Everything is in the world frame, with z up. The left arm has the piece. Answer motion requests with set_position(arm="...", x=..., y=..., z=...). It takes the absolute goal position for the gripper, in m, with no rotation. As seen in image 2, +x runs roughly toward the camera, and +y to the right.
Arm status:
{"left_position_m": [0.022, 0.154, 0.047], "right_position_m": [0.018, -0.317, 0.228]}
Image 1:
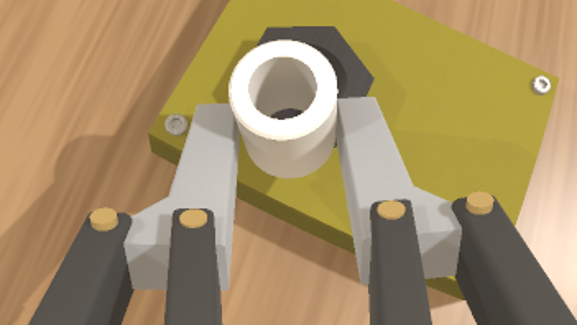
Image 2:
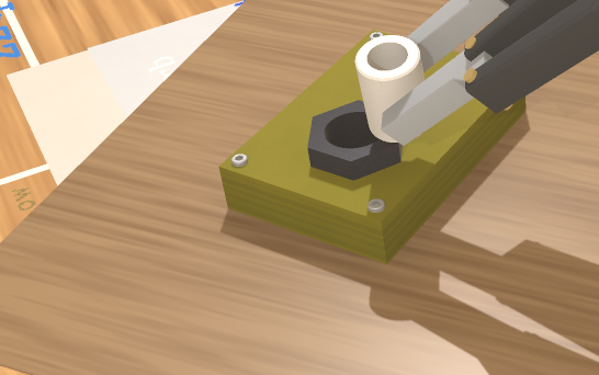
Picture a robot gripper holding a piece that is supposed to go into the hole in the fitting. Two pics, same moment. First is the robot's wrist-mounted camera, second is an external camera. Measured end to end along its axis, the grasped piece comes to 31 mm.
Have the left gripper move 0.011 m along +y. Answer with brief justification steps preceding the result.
Now at [0.022, 0.154, 0.047]
Move by [0.000, 0.011, 0.000]
x: 0.022 + 0.000 = 0.022
y: 0.154 + 0.011 = 0.165
z: 0.047 + 0.000 = 0.047
So: set_position(arm="left", x=0.022, y=0.165, z=0.047)
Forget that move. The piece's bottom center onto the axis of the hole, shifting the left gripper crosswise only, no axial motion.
set_position(arm="left", x=0.013, y=0.138, z=0.047)
